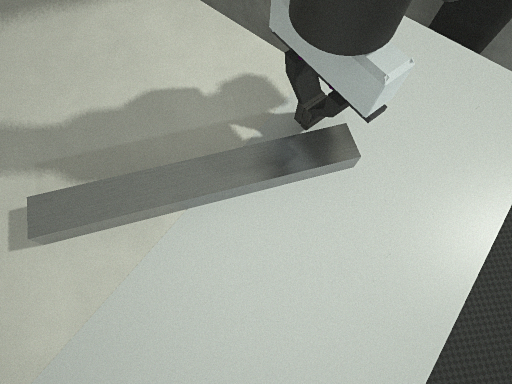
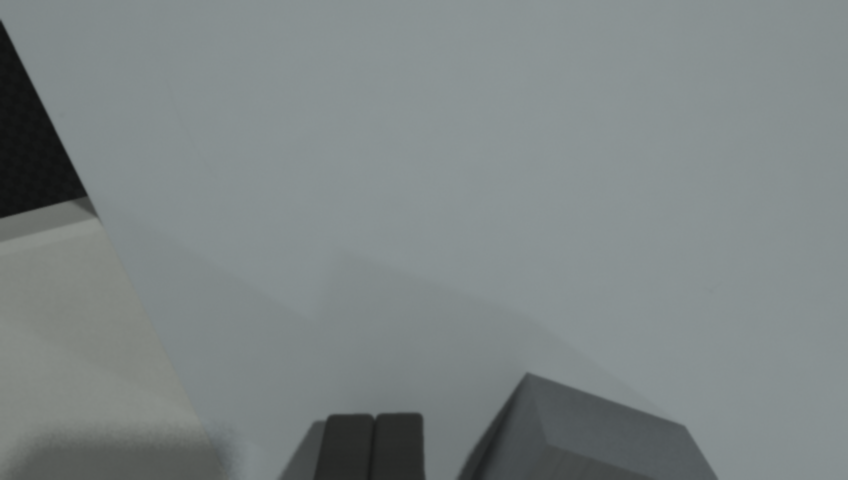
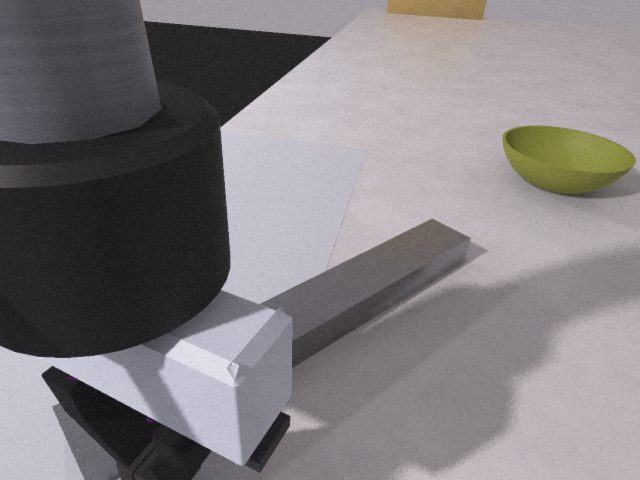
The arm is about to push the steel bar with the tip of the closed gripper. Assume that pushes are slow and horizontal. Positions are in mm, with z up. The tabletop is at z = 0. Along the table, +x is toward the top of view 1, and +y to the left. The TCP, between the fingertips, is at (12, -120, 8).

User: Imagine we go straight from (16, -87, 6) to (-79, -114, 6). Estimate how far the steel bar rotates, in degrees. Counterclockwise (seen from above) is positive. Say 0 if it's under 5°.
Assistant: -28
